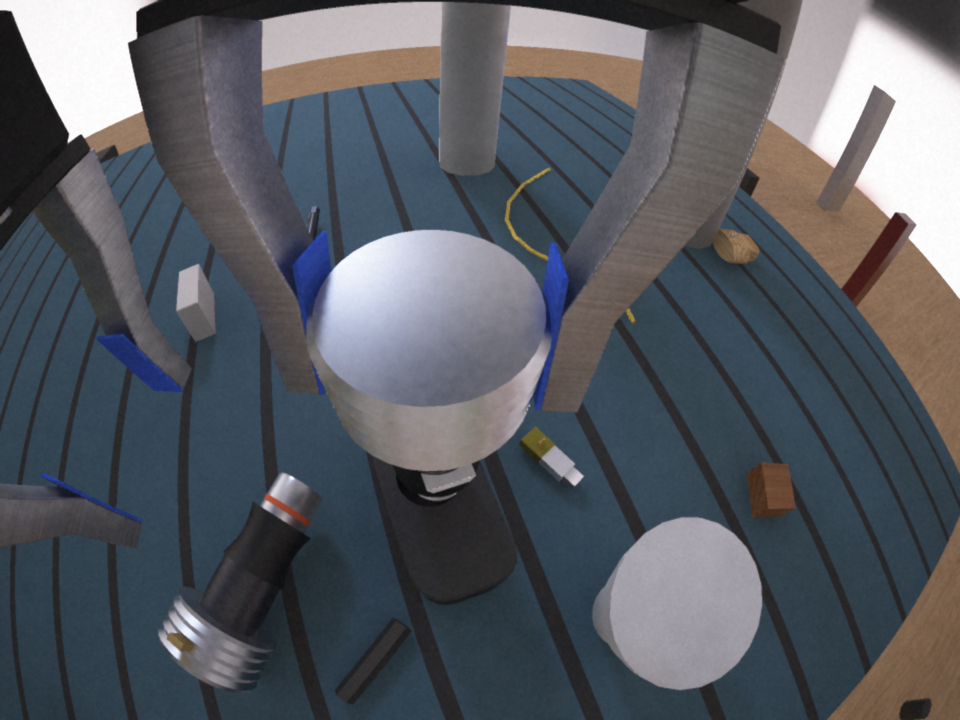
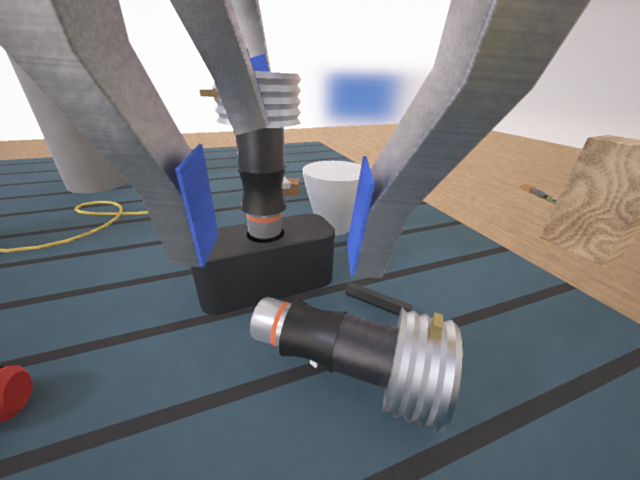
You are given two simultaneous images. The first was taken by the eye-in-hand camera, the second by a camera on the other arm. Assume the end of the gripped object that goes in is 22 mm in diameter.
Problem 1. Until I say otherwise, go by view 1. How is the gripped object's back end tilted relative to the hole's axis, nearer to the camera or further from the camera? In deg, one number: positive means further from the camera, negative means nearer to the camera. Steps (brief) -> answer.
If it were straight, the gripped object would be seen about 20° from end-on
It's seen about 19° from end-on
Its back end leans 20 - 19 = 1° nearer to the camera, so its bottom points further from the camera
Final answer: -1
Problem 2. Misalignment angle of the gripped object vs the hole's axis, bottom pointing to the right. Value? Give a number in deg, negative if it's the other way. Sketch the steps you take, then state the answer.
Bottom at [436, 473]
50 mm back along its center line: [433, 411]
If it were straight, that would be at [430, 407]
The difference has a component of 1.8 px to the right
At about 3.8 px/mm, that's 1.8 / 3.8 = 0.5 mm
Its back end leans asin(0.5 / 50) = 1° that way, so its bottom points to the left
Final answer: -1
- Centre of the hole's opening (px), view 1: [429, 474]
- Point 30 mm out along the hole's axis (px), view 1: [424, 441]
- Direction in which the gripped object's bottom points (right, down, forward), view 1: [-0.08, 0.57, 0.81]
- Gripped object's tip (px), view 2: [265, 230]
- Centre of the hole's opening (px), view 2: [265, 233]
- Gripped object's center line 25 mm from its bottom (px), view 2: [263, 195]
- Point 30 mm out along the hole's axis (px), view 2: [262, 190]
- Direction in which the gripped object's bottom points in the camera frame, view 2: [-0.04, 0.87, 0.49]
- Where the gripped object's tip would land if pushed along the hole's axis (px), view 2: [265, 231]
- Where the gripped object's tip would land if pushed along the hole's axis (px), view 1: [436, 473]
